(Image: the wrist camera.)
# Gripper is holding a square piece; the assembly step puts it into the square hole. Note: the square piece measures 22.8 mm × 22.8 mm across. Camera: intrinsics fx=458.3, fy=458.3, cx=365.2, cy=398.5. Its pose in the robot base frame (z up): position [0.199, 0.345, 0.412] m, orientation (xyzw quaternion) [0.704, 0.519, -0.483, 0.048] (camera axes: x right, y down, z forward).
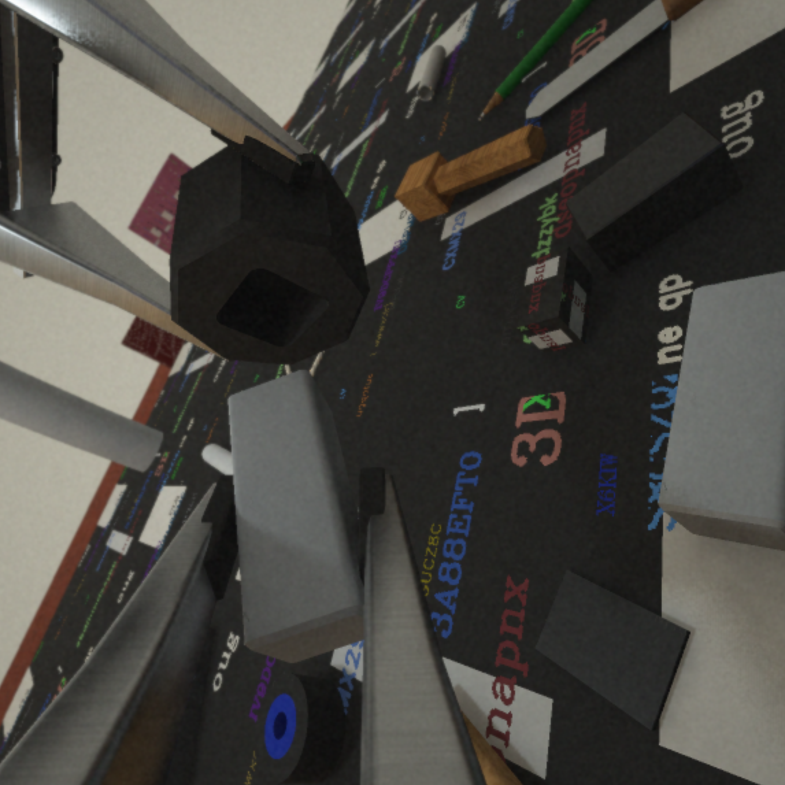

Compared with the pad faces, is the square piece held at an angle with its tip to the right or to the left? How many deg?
Left, 13 degrees
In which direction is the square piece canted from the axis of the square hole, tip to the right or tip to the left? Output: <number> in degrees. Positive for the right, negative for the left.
-5
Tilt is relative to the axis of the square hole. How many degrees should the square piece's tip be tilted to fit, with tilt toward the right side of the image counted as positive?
5°
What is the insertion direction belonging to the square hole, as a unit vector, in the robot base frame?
[-0.98, -0.01, 0.18]
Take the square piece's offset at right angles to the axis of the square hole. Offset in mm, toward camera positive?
-7 mm
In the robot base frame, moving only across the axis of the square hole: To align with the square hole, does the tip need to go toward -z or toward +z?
+z
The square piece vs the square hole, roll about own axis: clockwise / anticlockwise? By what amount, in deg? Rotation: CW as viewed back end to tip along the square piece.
Clockwise, 36 degrees
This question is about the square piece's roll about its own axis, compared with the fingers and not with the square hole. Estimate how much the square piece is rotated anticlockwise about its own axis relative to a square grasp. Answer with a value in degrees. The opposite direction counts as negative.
11
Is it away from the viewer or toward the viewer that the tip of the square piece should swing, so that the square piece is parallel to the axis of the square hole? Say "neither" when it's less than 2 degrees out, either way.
Toward
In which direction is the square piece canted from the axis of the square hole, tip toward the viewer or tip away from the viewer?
Away
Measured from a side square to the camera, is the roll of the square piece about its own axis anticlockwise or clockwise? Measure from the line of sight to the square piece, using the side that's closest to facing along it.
Anticlockwise
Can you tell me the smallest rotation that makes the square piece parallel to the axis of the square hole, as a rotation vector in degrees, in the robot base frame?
[-2, 0, -9]
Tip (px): (282, 404)
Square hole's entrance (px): (272, 311)
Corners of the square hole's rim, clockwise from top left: (255, 263), (333, 302), (286, 349), (211, 320)
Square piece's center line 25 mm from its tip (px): (295, 481)
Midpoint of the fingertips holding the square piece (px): (304, 488)
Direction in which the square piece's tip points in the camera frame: [-0.24, -0.75, 0.62]
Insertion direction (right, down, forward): [-0.13, -0.84, 0.53]
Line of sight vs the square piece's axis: 50 degrees
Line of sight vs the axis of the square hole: 46 degrees
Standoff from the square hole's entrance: 28 mm
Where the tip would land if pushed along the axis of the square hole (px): (279, 328)
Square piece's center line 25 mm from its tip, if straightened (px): (286, 488)
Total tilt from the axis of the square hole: 9 degrees
